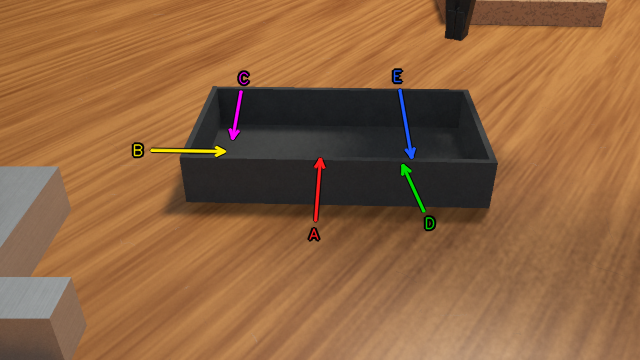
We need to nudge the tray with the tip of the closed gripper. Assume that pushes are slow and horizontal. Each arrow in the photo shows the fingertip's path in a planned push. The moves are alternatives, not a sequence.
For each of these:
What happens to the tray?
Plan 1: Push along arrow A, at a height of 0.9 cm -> It slides, and turns clockwise by about 15° (seen from above).
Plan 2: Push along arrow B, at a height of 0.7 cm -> It slides along with almost no turn.
